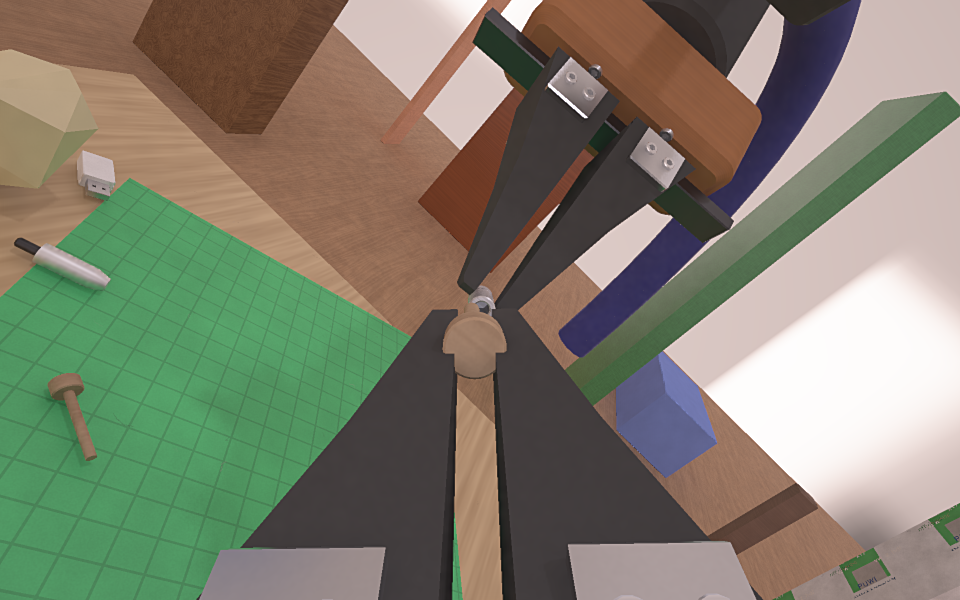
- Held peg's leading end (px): [471, 310]
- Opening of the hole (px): [481, 310]
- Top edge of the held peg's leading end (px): [471, 302]
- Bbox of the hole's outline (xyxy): [473, 302, 489, 317]
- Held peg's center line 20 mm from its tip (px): [472, 325]
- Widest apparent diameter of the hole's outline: 16 px
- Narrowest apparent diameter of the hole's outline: 15 px
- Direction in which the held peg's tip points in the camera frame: [-0.03, -0.16, 0.99]
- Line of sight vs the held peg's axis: 10.3°
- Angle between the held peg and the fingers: 23.3°

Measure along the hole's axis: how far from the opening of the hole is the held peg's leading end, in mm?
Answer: Can't tell exactly when looking along the axis: probably 0 to 15 mm. A look from the side would help.
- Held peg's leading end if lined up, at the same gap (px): [481, 316]
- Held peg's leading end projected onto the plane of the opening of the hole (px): [471, 304]

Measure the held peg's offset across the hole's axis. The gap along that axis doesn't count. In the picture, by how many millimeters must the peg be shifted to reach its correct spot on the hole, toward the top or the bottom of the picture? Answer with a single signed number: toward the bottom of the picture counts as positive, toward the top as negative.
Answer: +1.7 mm

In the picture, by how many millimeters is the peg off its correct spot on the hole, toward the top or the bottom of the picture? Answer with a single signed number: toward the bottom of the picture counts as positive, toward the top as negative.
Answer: -1.7 mm

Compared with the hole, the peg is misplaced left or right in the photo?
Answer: Left
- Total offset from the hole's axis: 3.2 mm
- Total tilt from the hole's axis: 1.1°
